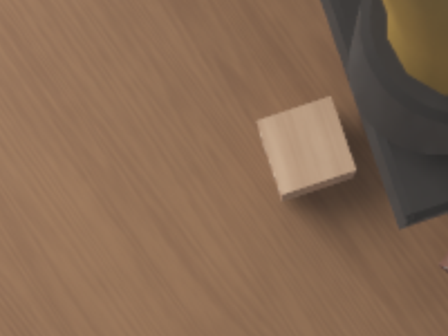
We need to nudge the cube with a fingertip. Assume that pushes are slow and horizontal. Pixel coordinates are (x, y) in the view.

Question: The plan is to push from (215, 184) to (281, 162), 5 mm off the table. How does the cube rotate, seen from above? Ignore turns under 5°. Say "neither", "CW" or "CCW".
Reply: neither
